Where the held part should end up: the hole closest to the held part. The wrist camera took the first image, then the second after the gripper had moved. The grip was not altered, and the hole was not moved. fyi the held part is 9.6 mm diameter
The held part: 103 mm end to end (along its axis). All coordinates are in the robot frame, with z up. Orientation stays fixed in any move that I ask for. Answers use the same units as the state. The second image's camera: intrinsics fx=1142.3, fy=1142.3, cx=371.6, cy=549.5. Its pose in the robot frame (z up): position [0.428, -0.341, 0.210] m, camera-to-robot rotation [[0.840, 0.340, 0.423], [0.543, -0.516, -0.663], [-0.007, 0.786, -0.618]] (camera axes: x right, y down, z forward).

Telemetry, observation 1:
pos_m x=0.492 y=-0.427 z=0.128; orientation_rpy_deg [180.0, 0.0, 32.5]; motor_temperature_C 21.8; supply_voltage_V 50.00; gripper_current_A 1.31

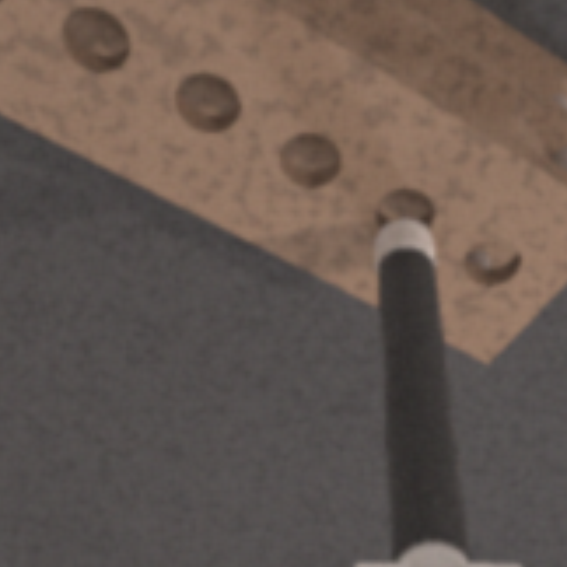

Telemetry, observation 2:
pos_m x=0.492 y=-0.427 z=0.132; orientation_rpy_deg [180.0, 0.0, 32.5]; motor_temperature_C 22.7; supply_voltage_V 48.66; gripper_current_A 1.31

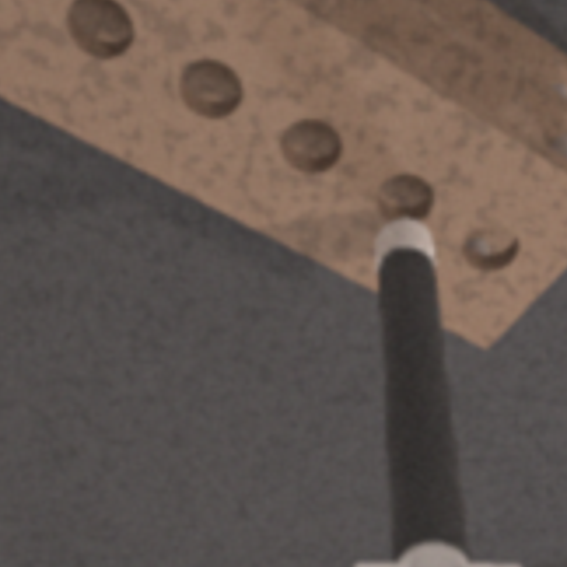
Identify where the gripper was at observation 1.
x=0.492 y=-0.427 z=0.128

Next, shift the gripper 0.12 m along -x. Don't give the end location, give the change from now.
x=-0.120 y=0.000 z=0.000

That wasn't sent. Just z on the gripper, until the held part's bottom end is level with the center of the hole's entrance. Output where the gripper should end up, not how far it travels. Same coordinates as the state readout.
x=0.492 y=-0.427 z=0.126
